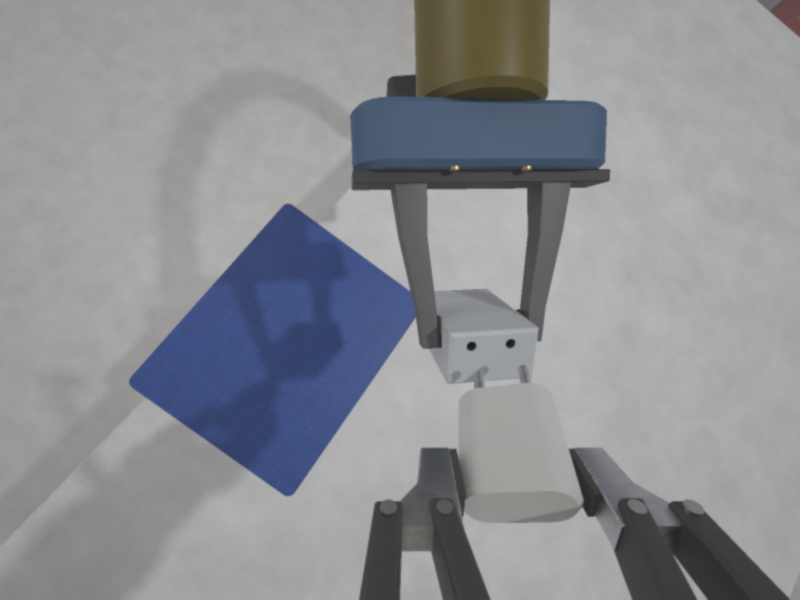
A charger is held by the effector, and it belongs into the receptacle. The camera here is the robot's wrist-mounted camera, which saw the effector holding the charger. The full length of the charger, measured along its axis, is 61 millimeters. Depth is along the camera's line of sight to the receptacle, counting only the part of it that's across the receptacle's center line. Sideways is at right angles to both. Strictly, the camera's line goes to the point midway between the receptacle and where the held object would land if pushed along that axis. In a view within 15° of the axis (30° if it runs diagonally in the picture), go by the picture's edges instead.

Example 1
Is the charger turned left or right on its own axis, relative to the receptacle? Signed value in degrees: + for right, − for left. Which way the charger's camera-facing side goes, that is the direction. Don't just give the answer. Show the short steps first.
Across its tip, its midline runs from [473, 373] to [528, 367]
Matched to the receptacle, that would run from [473, 368] to [527, 373]
So it's rolled about 17° left
Answer: -17

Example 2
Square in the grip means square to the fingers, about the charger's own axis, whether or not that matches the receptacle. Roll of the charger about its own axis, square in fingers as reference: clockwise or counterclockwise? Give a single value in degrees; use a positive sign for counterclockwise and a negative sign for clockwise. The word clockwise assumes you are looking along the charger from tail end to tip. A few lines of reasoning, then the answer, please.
Across its tip, its midline runs from [473, 373] to [528, 367]
Square in the fingers, that would run from [473, 368] to [527, 373]
So it's rolled about 17° counterclockwise
Answer: 17

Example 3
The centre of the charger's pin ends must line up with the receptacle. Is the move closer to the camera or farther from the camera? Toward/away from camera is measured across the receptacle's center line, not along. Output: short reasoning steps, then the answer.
Tip at [500, 370], receptacle at [491, 344]
Gap along the axis ≈ 12.8 mm
Pushed straight in, it lands at [489, 357]
Its miss has a component of 8.5 px farther from the camera
Scale that way ≈ 1.83 px/mm
Offset = 8.5 / 1.83 = 4.6 mm
Answer: Closer

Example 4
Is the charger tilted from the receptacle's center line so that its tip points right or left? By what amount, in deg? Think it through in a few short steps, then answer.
Tip at [500, 370]
50 mm back along its center line: [514, 473]
If it were straight, that would be at [565, 448]
The difference has a component of 55.9 px left
At about 3.13 px/mm, that's 55.9 / 3.13 = 17.9 mm
Its tail end leans asin(17.9 / 50) = 21° that way, so its tip points right
Answer: Right, 21°

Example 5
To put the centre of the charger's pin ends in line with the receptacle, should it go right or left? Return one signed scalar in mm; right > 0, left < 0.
4.5

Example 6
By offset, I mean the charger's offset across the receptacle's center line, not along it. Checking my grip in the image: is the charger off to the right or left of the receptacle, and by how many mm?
Left, 4.5 mm
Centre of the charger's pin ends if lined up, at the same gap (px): [502, 357]
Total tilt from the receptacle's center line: 21°
